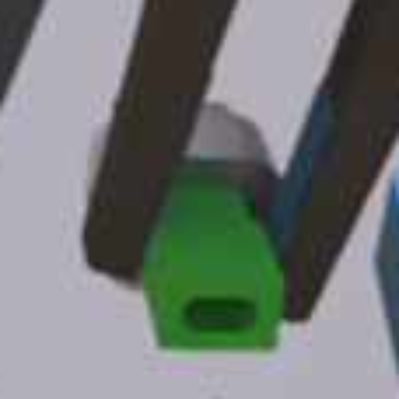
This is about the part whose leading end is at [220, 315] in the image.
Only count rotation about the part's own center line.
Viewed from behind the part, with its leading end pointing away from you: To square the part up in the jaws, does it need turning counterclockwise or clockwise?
counterclockwise

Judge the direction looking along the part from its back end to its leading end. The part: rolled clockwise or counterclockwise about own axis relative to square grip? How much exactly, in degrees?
clockwise, 15°
